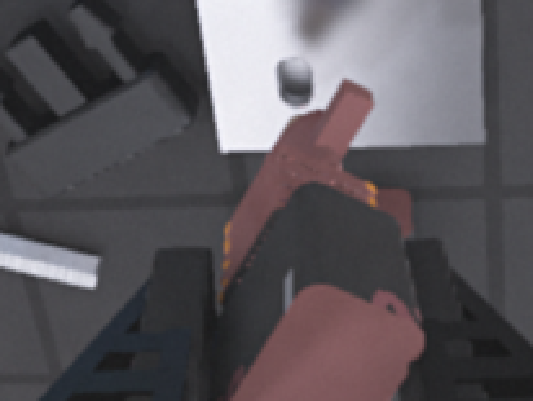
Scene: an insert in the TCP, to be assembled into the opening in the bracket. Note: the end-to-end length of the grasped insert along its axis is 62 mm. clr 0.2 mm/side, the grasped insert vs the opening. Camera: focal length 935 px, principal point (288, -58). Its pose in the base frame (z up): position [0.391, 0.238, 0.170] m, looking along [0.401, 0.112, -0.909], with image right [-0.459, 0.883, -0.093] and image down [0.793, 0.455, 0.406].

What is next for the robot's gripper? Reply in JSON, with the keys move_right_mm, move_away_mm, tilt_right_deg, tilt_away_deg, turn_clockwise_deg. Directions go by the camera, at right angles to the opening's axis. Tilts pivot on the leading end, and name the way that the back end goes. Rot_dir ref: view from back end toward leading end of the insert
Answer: {"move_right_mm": -2.0, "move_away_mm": 1.2, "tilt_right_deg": -5, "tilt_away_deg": 8, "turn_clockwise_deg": -33}
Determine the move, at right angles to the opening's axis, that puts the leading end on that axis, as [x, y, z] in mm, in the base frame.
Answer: [1.8, -1.4, 0.0]
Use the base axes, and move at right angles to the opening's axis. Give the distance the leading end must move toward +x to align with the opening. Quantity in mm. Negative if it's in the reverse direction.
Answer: 1.8
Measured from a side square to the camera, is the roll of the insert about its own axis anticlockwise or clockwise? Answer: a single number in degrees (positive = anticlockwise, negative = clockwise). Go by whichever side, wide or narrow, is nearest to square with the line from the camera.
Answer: -30
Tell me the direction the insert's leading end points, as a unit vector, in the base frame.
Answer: [0.16, -0.03, -0.99]
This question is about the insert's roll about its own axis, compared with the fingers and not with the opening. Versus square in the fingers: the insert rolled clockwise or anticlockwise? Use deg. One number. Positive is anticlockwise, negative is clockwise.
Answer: -30
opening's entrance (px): (294, 83)
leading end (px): (296, 138)
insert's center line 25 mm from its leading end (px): (300, 218)
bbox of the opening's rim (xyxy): [276, 58, 312, 107]
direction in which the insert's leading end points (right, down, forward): [-0.01, -0.29, 0.96]
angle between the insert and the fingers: 0°
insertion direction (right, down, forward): [0.09, -0.41, 0.91]
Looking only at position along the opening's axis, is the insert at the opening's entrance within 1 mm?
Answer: no
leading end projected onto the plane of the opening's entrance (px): (305, 80)
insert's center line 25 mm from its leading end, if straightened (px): (283, 234)
